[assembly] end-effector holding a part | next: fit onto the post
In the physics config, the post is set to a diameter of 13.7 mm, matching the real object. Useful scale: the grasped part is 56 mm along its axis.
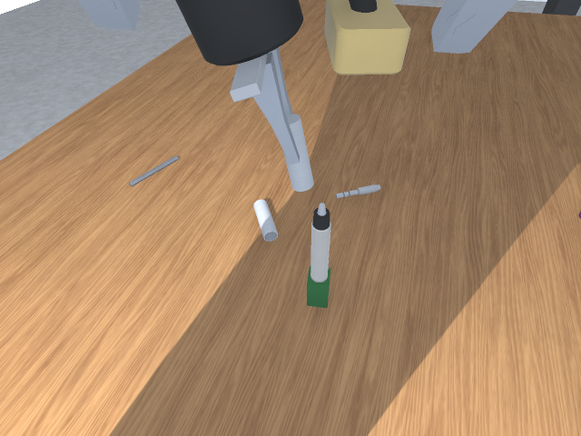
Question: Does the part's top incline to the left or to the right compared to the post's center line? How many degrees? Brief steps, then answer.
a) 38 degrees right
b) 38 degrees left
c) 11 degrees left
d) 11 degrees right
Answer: Leading end at (303, 185)
50 mm back along its center line: (289, 127)
If it were straight, that would be at (302, 129)
The difference has a component of 13.1 px to the left
At about 1.43 px/mm, that's 13.1 / 1.43 = 9.2 mm
Its top leans asin(9.2 / 50) = 11° that way, so its leading end points to the right
So: c

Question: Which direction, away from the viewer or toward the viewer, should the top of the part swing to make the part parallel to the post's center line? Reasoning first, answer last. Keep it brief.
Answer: Leading end at (303, 185)
50 mm back along its center line: (289, 127)
If it were straight, that would be at (302, 129)
The difference has a component of 4.1 px away from the viewer
At about 0.78 px/mm, that's 4.1 / 0.78 = 5.3 mm
Its top leans asin(5.3 / 50) = 6° that way, so its leading end points toward the viewer
So: Toward

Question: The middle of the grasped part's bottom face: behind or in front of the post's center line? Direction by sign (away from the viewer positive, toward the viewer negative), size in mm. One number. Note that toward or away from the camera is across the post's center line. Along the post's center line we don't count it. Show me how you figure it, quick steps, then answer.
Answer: Leading end at (303, 185), post at (322, 204)
Gap along the axis ≈ 1.9 mm
Pushed straight on, it lands at (303, 187)
Its miss has a component of 17.5 px away from the viewer
Scale that way ≈ 0.87 px/mm
Offset = 17.5 / 0.87 = 20.1 mm
So: +20.1
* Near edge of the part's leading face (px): (302, 191)
